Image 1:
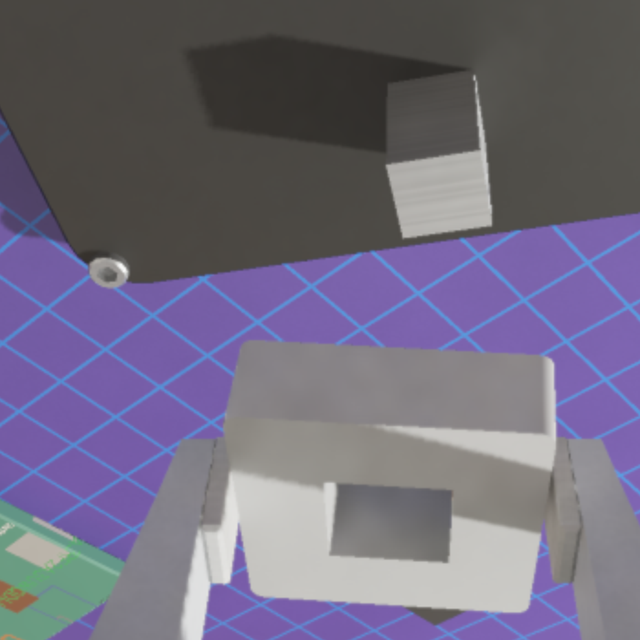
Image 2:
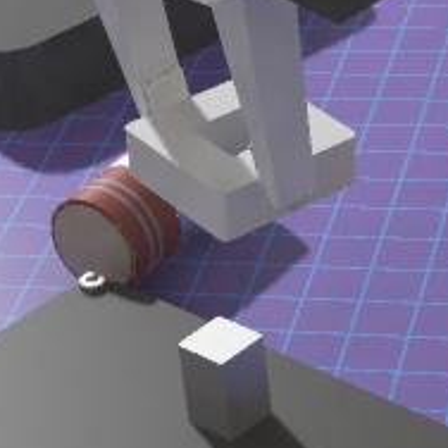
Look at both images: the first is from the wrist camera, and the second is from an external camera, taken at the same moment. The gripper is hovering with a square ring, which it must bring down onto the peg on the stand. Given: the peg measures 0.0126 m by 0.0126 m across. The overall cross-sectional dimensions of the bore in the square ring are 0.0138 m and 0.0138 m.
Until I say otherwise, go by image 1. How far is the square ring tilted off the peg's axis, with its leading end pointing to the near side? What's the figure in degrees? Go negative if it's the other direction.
1
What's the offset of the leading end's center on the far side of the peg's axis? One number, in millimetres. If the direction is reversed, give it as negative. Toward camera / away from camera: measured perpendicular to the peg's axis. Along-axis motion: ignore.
6.4
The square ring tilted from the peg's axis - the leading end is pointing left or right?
Right
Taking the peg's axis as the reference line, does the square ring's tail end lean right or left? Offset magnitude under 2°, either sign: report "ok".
Left
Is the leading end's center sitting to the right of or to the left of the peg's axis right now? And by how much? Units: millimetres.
Left, 6.1 mm
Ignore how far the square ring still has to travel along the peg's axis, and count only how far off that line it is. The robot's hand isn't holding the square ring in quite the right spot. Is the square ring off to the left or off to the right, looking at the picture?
It's off to the left.
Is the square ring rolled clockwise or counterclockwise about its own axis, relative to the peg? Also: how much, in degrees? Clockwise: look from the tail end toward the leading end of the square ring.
Clockwise, 11°
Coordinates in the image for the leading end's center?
[395, 446]
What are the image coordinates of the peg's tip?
[440, 195]
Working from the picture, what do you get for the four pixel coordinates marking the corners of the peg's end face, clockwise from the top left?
[386, 164], [480, 150], [492, 225], [403, 238]
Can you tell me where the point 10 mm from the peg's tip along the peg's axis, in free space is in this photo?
[442, 243]
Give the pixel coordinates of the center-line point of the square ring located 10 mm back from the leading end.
[389, 515]
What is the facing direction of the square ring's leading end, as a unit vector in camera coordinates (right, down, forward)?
[0.07, -0.75, 0.66]
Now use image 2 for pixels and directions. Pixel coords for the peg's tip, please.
[220, 339]
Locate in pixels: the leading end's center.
[242, 177]
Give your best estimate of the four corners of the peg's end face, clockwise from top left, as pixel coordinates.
[177, 344], [218, 316], [262, 335], [221, 364]
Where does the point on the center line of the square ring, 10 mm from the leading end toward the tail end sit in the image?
[239, 135]
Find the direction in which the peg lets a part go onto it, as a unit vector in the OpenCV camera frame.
[0.11, 0.87, 0.48]
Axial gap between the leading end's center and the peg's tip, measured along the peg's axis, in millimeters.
39.0 mm
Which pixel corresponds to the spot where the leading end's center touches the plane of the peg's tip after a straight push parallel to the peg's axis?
[262, 338]
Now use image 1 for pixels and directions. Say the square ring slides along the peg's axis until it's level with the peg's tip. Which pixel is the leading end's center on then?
[396, 233]
